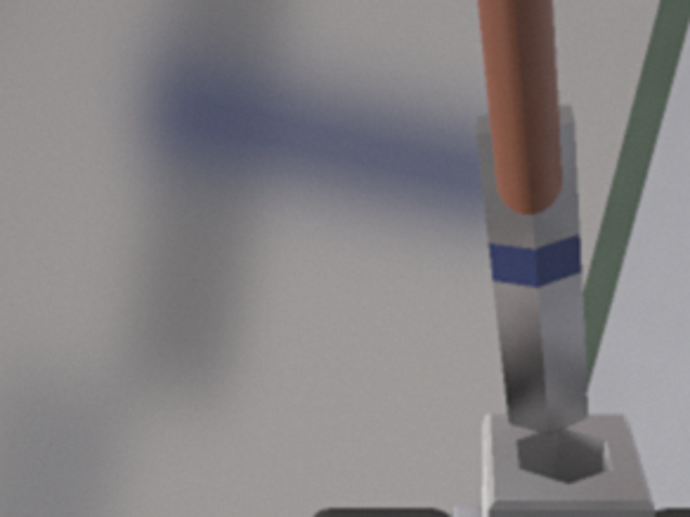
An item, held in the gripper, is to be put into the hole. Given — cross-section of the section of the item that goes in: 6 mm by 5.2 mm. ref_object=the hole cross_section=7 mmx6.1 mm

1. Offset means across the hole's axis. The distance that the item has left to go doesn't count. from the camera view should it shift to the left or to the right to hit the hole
to the right

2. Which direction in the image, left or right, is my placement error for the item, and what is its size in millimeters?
Left, 1.3 mm

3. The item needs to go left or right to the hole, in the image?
Right

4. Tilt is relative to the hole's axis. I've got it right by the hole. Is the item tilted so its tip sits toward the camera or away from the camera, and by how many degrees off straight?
Tip away from the camera, 3°

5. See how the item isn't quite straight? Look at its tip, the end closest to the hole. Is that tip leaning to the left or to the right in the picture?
Right

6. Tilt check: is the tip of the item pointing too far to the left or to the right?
right

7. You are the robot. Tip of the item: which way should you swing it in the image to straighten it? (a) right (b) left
b

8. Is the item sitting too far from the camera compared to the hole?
Yes

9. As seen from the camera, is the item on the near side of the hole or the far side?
far
